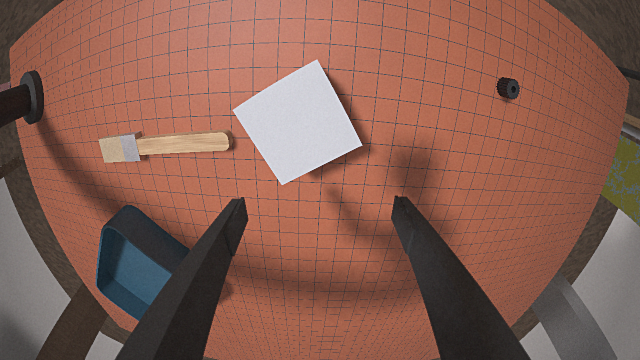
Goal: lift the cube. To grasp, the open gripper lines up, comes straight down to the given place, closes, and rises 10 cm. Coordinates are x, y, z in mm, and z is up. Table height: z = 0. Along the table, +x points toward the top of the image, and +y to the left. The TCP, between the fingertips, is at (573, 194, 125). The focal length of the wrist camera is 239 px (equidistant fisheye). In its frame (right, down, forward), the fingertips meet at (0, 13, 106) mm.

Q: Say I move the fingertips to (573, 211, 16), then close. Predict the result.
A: A finger hits the cube on the way in.

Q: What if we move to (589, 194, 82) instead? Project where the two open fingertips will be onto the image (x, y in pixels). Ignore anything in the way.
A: (262, 145) and (375, 144)

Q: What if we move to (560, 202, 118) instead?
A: (239, 221) and (368, 221)
